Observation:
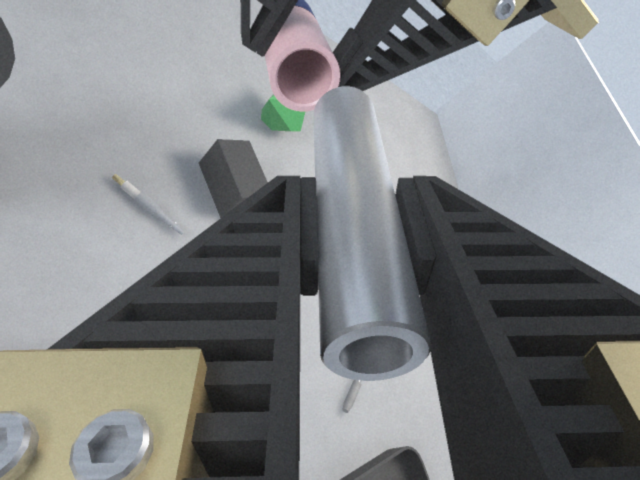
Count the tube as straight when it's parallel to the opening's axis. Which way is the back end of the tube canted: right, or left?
It's canted left.

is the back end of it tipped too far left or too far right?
left

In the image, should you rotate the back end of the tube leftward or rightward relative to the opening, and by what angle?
Rightward, 8°

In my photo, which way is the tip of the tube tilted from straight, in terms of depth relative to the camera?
Away from the camera

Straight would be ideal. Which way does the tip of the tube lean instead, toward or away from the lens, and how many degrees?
Away from the lens, 3°

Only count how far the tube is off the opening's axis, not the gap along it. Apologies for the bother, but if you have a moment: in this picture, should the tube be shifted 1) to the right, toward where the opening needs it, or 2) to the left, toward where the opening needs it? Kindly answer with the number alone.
2
